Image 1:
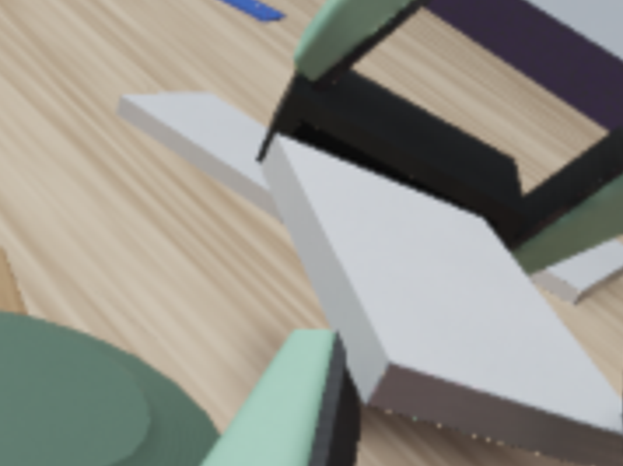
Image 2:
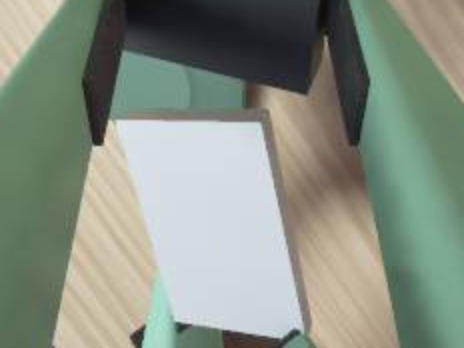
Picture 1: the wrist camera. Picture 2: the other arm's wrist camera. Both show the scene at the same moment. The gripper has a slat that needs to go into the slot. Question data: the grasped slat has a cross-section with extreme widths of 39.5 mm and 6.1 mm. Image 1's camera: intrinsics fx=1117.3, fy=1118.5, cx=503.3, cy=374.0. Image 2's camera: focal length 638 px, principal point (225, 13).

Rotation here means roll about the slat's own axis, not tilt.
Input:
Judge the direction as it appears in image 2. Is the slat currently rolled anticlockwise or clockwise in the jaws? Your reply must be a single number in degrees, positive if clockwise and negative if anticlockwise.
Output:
-31
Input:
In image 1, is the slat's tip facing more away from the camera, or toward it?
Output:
away
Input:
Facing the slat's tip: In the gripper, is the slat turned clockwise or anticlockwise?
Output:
anticlockwise
